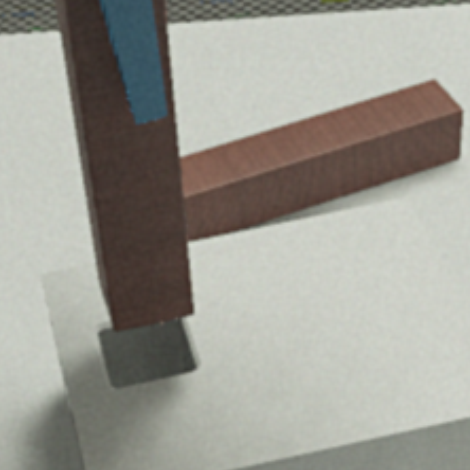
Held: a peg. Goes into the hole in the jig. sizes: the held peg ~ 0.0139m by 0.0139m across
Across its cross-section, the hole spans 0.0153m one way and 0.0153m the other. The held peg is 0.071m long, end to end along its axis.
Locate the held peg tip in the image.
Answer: (146, 300)
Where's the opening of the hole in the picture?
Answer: (146, 347)
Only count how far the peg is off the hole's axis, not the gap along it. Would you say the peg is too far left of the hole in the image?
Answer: No
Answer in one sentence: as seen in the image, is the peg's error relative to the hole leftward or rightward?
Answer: Its error is rightward.
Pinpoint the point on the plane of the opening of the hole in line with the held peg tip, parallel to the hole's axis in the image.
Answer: (153, 350)
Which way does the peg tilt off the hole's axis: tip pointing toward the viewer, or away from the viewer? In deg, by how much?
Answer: toward, 2 degrees
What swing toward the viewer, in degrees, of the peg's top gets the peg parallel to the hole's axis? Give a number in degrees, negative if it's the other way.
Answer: 2
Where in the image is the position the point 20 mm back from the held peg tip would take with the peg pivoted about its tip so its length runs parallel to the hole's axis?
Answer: (133, 207)
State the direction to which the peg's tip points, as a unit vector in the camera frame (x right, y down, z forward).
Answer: [0.07, 0.69, 0.72]
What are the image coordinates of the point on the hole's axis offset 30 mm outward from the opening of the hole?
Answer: (126, 213)
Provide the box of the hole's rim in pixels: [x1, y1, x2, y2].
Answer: [95, 309, 198, 386]
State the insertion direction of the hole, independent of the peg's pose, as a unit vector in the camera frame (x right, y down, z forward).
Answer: [0.08, 0.66, 0.75]
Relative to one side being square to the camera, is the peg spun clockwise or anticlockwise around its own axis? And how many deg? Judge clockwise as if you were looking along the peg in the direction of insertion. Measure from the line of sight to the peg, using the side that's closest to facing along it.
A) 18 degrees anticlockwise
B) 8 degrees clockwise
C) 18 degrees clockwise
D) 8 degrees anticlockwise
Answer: D
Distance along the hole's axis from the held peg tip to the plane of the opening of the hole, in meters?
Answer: 0.0119 m
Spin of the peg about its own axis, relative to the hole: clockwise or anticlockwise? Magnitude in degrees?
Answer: anticlockwise, 1 degree
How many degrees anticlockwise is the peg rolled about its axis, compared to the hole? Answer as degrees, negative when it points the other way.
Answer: 1
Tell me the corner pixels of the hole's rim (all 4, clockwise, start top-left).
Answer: (95, 327), (179, 309), (198, 368), (111, 386)
